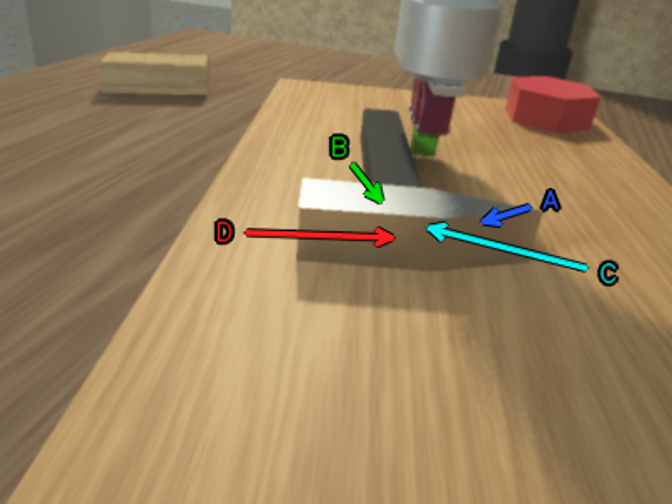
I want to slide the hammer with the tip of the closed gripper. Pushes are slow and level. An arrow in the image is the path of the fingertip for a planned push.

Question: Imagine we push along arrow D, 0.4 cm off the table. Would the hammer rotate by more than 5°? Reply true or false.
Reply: false
